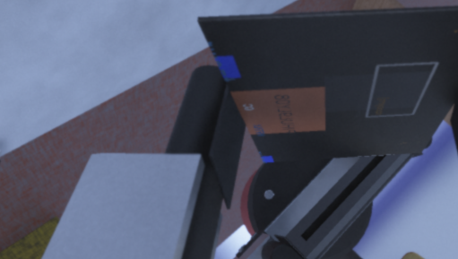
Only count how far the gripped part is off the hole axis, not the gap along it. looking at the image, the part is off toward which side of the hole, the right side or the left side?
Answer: the left side

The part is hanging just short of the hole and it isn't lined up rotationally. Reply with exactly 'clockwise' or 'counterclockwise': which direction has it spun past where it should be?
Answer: clockwise

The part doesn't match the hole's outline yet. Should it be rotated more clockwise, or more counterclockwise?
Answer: It should be rotated more counterclockwise.

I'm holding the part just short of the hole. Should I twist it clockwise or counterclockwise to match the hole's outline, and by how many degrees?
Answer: Counterclockwise, 42 degrees.

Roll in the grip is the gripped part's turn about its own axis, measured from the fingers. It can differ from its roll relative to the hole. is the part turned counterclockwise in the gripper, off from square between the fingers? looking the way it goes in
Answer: yes

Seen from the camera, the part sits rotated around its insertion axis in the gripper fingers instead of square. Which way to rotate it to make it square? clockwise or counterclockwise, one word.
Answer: clockwise

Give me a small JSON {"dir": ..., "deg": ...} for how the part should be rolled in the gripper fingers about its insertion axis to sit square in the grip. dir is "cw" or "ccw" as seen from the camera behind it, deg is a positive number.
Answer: {"dir": "cw", "deg": 4}

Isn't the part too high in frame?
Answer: Yes

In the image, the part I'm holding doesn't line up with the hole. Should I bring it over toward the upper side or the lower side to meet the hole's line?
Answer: lower

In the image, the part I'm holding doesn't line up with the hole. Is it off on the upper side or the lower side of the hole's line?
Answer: upper
